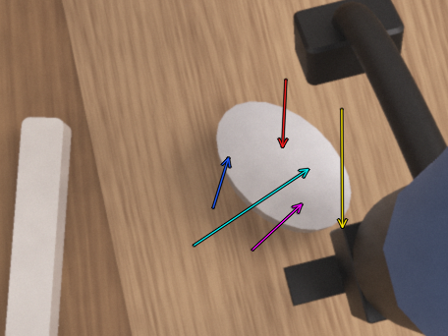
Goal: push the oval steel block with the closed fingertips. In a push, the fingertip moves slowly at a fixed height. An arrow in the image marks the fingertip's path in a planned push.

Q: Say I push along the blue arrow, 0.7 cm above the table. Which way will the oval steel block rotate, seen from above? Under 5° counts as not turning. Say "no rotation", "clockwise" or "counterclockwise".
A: clockwise
